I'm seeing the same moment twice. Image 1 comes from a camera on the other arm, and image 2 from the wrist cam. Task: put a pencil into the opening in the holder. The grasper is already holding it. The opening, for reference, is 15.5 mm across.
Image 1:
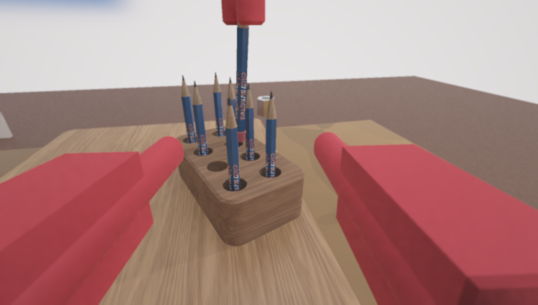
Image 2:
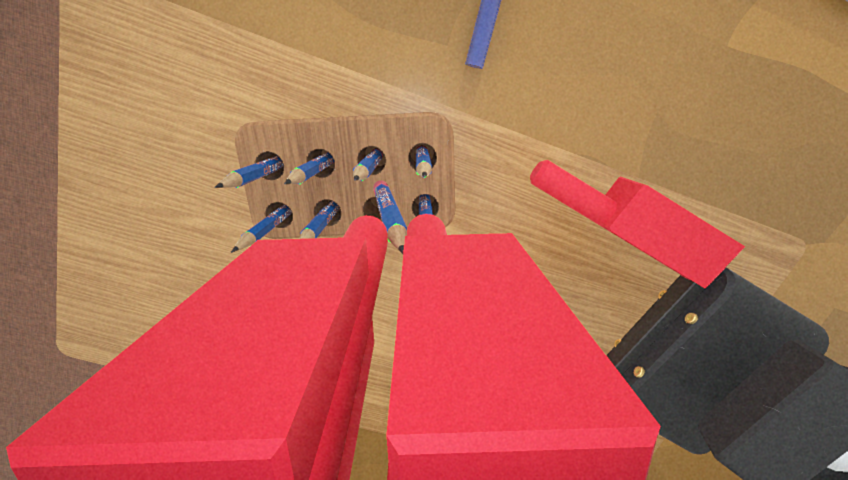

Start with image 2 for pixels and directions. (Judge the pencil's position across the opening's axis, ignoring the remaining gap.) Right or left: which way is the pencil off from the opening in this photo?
It's off to the right.
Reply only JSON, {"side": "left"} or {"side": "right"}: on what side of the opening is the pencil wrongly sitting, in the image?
{"side": "right"}
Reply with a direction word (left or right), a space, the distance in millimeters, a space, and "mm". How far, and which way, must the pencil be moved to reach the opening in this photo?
left 4.8 mm
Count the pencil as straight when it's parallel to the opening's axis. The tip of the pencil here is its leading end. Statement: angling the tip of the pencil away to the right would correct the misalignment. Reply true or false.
true
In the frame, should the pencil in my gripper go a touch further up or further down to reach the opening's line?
down
